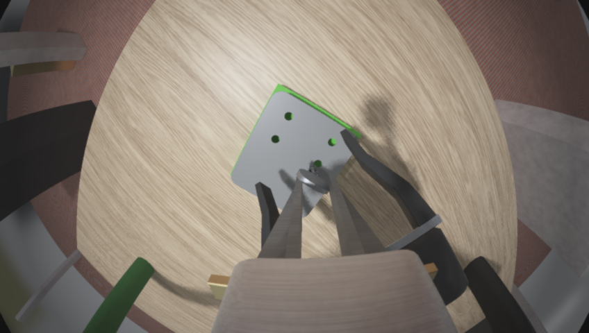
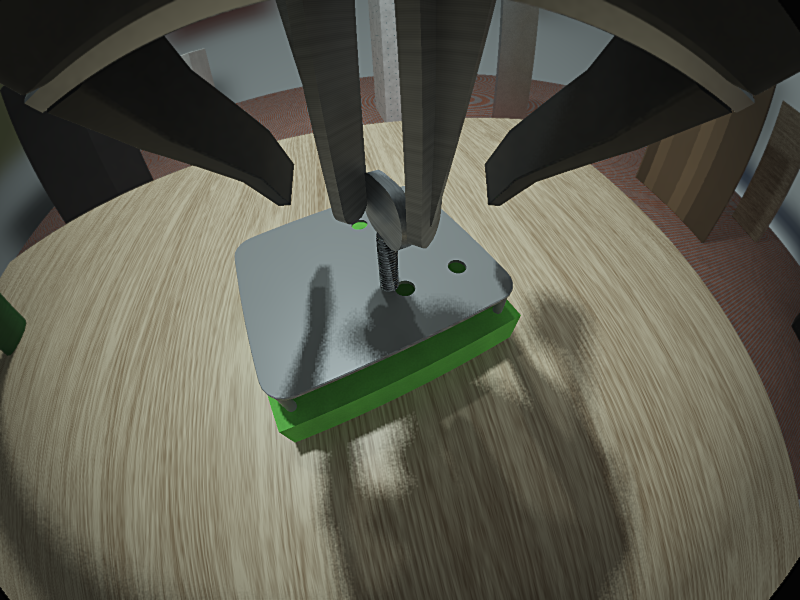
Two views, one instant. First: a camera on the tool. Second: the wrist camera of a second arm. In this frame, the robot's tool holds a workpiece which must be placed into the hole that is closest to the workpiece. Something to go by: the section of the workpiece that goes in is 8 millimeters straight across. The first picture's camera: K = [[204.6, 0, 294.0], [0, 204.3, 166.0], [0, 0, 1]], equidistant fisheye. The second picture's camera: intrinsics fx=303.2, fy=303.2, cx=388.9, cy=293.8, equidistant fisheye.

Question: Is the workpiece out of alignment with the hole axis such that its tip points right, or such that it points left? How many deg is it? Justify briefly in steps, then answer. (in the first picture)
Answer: Tip at (312, 167)
30 mm back along its center line: (313, 177)
If it were straight, that would be at (313, 179)
The difference has a component of 0.1 px left
At about 1.11 px/mm, that's 0.1 / 1.11 = 0.1 mm
Its back end leans asin(0.1 / 30) = 0° that way
Answer: 0°

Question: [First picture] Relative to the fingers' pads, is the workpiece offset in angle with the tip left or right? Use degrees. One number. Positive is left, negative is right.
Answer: 0

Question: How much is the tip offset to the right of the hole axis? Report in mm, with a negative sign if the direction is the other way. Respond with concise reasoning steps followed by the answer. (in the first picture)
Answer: Tip at (312, 167), hole at (317, 163)
Gap along the axis ≈ 1.9 mm
Pushed straight in, it lands at (312, 166)
Its miss has a component of 5.9 px left
Scale that way ≈ 0.96 px/mm
Offset = 5.9 / 0.96 = 6.1 mm
Answer: -6.1

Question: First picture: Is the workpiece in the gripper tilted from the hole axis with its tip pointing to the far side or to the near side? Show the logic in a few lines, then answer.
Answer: Tip at (312, 167)
30 mm back along its center line: (313, 177)
If it were straight, that would be at (313, 179)
The difference has a component of 1.1 px to the near side
At about 1.02 px/mm, that's 1.1 / 1.02 = 1.1 mm
Its back end leans asin(1.1 / 30) = 2° that way, so its tip points to the far side
Answer: far side

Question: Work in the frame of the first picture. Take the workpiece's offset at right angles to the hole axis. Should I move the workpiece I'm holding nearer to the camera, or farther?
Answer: I should move it nearer.
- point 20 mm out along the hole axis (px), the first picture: (319, 170)
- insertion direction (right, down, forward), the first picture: [0.05, -0.34, 0.94]
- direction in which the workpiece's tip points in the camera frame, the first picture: [0.06, -0.31, 0.95]
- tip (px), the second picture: (389, 285)
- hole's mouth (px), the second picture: (405, 288)
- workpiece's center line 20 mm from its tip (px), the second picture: (387, 249)
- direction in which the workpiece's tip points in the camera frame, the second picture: [0.04, 0.66, 0.75]
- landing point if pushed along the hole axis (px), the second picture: (389, 288)

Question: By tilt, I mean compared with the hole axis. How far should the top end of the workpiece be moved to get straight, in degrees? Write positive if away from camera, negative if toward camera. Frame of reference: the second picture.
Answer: -2°

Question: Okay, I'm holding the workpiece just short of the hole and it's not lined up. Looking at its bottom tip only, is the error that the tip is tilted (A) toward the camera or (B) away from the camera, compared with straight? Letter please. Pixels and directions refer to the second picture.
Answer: A

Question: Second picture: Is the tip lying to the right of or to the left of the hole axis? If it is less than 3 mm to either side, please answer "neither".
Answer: left

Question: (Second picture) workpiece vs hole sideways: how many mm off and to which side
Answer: 6.6 mm, left
